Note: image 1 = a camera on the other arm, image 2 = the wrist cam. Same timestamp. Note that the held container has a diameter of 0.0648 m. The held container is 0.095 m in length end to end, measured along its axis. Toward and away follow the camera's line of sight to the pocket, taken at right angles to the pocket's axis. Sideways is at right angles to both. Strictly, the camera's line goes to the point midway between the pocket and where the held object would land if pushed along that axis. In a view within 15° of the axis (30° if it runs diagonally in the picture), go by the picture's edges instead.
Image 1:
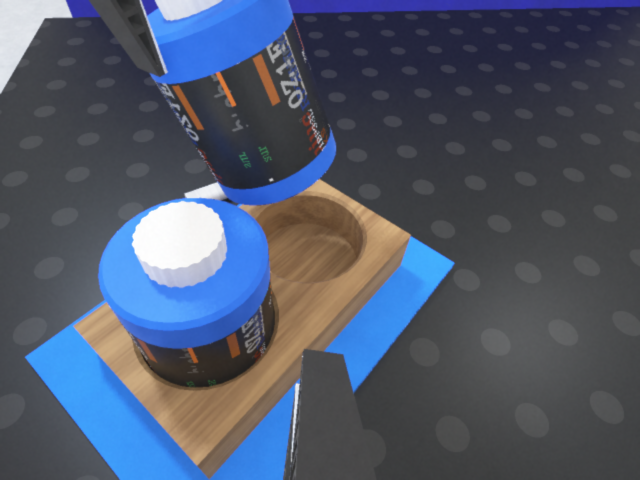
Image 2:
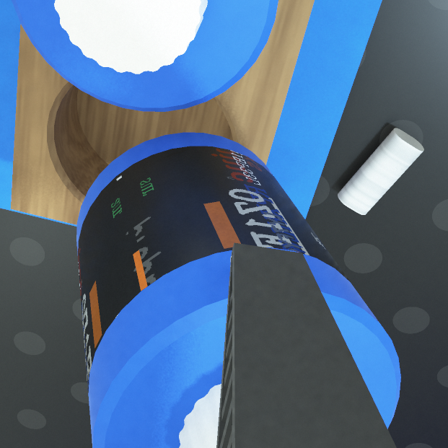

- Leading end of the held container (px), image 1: (278, 165)
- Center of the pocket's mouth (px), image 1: (307, 232)
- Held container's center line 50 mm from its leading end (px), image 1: (238, 78)
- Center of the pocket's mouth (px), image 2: (142, 150)
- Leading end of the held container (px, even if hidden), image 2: (182, 226)
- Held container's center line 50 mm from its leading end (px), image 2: (219, 326)
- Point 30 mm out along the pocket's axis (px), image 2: (121, 195)
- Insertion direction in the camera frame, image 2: [0.10, -0.51, 0.86]
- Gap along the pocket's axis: 38 mm
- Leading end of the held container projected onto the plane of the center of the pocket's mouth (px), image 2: (200, 165)
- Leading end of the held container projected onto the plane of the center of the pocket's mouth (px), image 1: (280, 214)
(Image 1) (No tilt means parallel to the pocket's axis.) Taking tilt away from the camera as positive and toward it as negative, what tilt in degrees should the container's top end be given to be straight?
-6°
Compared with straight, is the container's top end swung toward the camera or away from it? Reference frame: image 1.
The top end is swung away from the camera.
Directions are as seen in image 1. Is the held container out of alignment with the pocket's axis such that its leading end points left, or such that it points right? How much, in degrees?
Right, 20°
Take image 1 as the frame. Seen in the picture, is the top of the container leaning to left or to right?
left
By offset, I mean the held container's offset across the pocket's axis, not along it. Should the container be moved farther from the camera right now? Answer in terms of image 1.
No
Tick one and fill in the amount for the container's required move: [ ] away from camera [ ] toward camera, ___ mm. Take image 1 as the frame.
Toward camera, 15 mm
